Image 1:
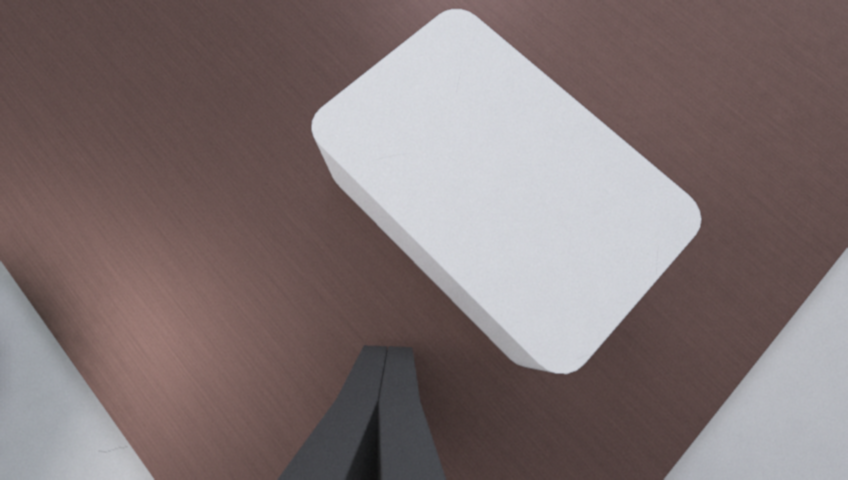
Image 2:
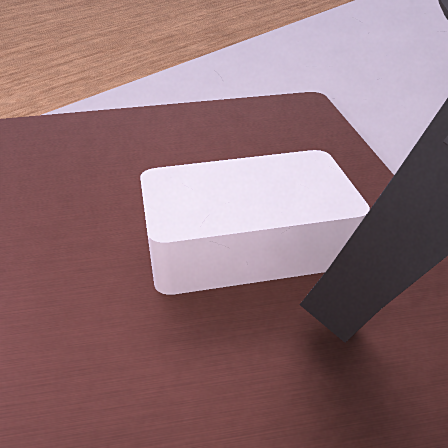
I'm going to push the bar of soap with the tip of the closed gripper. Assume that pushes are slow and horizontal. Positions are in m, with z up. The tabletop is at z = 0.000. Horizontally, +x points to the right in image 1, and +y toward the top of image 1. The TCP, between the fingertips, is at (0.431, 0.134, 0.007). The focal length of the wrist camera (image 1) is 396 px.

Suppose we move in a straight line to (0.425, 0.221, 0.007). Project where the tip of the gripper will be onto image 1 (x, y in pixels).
(375, 102)

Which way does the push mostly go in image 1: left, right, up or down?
up

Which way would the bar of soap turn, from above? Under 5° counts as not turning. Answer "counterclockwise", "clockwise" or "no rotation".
clockwise
